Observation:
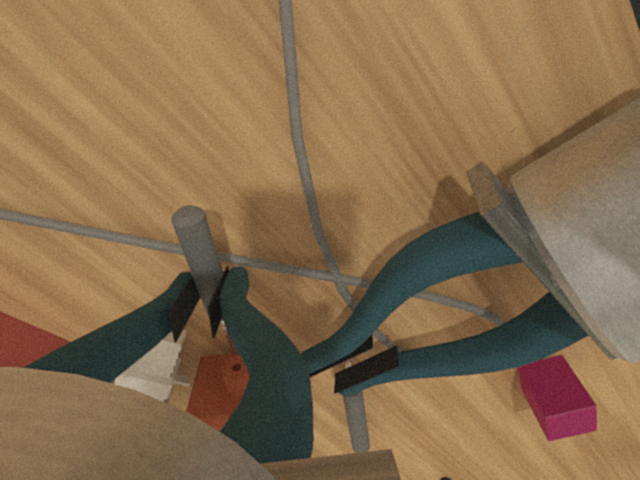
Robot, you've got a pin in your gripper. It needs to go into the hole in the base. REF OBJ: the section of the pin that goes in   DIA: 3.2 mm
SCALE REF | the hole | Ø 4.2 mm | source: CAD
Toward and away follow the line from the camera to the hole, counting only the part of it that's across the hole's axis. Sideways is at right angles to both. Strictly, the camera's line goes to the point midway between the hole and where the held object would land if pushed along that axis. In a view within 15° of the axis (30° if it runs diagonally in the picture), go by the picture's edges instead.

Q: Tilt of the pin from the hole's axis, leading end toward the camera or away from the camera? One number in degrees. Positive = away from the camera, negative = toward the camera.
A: 8

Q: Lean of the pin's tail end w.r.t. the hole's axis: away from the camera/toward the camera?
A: Toward

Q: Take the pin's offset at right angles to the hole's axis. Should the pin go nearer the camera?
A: Yes

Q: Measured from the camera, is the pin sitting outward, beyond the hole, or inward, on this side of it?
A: Outward

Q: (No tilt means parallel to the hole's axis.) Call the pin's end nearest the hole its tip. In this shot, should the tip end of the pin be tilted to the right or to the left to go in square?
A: It should be tilted to the left.
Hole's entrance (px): (236, 367)
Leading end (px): (234, 350)
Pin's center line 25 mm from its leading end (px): (221, 313)
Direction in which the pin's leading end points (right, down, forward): [0.07, 0.75, 0.65]
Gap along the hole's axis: 6.2 mm
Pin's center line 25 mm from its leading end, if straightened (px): (223, 306)
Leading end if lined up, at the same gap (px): (233, 357)
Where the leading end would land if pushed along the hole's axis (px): (237, 360)
